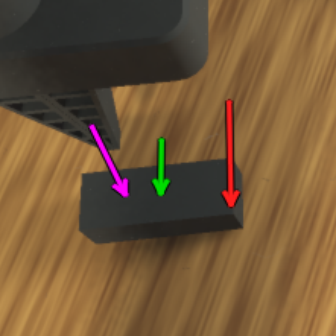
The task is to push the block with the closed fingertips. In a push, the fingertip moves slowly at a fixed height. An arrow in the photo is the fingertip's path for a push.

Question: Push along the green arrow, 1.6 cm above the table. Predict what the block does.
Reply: It slides along with almost no turn.

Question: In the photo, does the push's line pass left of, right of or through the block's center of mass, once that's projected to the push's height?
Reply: Through it

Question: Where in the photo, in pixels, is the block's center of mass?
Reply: (163, 201)

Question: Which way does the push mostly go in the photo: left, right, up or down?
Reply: down

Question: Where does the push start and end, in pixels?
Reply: From (161, 140) to (160, 193)
